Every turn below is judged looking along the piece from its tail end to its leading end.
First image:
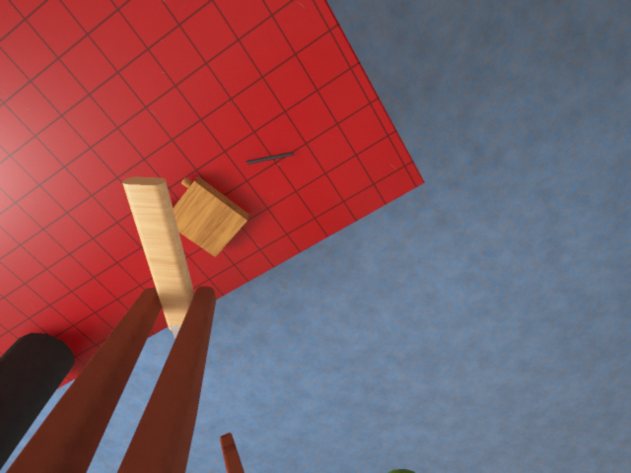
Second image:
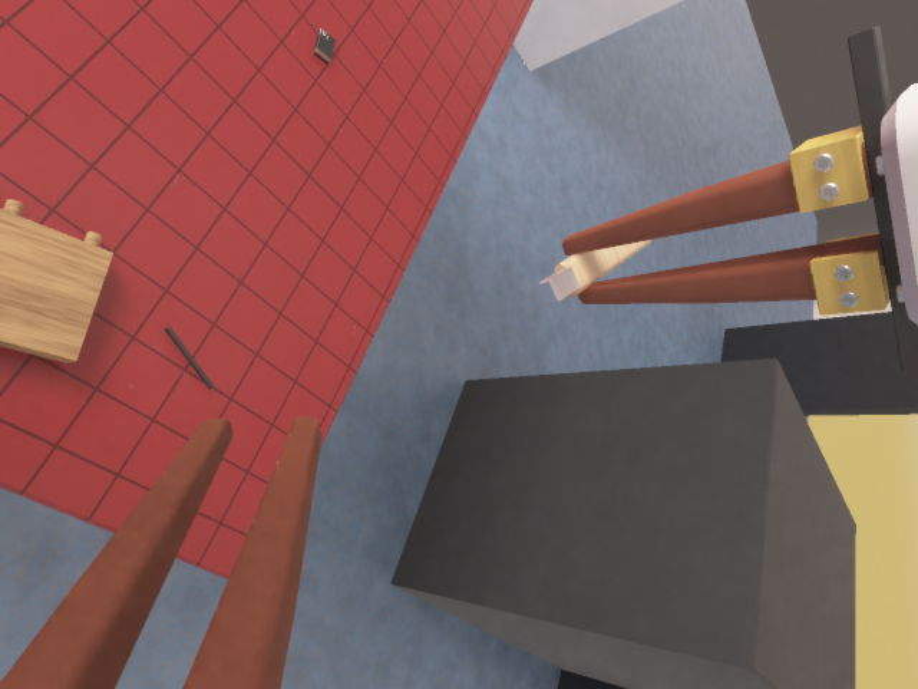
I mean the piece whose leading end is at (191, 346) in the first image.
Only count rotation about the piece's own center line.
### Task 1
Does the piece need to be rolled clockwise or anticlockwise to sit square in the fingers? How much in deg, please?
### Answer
Anticlockwise, 8 degrees
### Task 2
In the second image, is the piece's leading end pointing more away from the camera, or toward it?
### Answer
Toward
